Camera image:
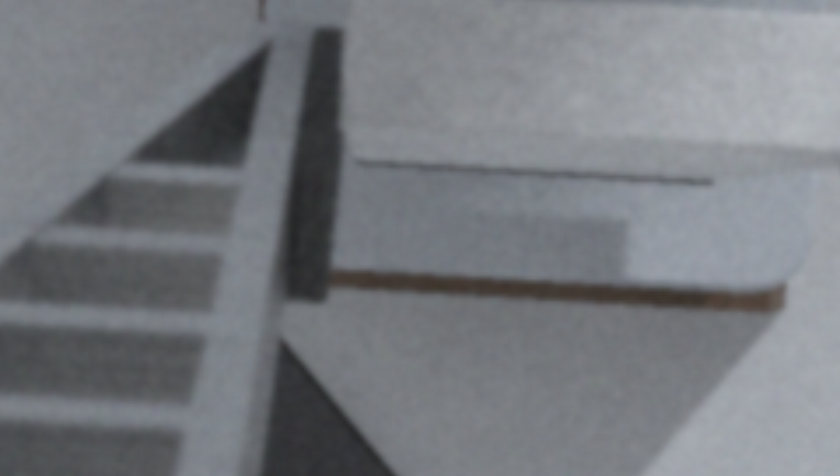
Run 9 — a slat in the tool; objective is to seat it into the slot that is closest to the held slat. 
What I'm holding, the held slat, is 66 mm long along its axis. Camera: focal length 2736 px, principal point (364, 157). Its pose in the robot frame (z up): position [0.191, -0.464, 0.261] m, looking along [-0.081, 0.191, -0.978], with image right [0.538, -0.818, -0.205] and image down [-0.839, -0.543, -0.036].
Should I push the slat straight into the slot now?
Yes. It's lined up and straight, so push it straight in.
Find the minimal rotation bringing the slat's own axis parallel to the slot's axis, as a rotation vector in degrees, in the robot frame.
[0, 0, 0]
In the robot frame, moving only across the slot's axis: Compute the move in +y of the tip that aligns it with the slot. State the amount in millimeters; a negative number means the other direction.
0
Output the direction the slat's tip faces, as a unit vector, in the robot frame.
[-0.10, 0.17, -0.98]
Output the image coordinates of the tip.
(543, 125)
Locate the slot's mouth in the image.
(537, 129)
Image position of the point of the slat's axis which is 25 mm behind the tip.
(566, 110)
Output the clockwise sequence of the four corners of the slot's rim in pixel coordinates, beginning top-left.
(360, 73), (719, 94), (714, 186), (355, 165)
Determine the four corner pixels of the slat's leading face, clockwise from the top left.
(362, 70), (729, 92), (724, 181), (357, 159)
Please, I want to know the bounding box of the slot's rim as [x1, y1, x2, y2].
[355, 73, 719, 186]
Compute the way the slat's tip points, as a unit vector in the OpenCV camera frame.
[0.01, 0.02, 1.00]
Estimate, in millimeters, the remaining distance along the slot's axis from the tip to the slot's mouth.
Unclear from nearly end-on: roughly 0 to 14 mm. A side view would settle it.
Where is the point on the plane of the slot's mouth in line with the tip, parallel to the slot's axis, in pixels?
(537, 129)
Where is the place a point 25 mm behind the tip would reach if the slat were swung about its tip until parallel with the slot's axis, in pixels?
(567, 110)
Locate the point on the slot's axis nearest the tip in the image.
(543, 125)
